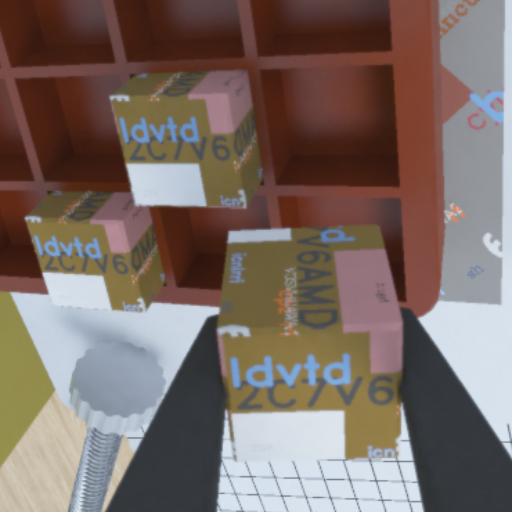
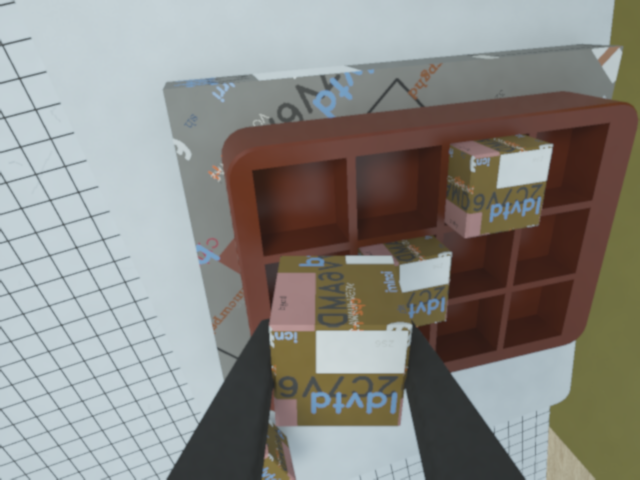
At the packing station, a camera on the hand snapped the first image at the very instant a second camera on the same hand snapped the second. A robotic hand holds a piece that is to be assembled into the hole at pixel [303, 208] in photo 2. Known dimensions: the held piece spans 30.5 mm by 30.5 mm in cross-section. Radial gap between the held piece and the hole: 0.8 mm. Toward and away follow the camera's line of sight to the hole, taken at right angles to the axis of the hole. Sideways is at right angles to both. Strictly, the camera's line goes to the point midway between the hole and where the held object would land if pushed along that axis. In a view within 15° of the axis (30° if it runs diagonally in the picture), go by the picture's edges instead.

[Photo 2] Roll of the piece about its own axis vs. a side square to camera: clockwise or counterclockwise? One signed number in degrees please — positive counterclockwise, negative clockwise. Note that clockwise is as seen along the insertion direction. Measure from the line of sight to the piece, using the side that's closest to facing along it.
-3

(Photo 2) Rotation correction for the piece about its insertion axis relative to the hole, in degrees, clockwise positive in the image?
-3

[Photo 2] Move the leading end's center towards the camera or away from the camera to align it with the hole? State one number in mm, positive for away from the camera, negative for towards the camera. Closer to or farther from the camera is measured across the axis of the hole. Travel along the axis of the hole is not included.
-13.8

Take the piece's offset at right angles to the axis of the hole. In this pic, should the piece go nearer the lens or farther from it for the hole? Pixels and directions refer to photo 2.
Nearer

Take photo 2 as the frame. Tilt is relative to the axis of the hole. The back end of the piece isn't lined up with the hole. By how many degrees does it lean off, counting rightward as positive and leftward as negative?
-13°

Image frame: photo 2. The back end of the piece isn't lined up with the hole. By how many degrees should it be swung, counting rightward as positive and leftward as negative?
+13°

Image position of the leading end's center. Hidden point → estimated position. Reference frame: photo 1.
[306, 286]

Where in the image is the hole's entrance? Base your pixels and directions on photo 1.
[342, 249]

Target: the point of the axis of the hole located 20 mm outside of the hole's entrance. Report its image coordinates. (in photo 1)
[328, 295]

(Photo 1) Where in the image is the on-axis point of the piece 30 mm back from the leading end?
[312, 389]

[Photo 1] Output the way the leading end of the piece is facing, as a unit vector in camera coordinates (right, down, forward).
[0.04, -0.42, 0.91]

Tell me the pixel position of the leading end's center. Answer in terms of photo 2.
[335, 300]

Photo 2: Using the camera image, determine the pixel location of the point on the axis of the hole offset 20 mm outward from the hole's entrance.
[317, 232]

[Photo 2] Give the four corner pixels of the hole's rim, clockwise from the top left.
[251, 170], [346, 157], [349, 242], [263, 256]

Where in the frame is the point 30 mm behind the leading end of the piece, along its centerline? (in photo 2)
[339, 374]

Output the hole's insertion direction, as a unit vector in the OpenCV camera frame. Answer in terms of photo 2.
[-0.24, -0.42, 0.87]

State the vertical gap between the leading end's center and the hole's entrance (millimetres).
36.5 mm

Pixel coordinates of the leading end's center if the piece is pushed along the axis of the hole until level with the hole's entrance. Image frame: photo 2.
[307, 245]

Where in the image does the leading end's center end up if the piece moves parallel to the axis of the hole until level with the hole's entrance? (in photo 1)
[336, 201]

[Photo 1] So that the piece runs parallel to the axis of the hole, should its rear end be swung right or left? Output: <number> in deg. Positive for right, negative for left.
-13

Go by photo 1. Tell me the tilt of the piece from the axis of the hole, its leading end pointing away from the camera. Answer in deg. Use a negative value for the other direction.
5

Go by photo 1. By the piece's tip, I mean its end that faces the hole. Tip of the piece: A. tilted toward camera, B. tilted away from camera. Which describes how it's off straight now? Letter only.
B
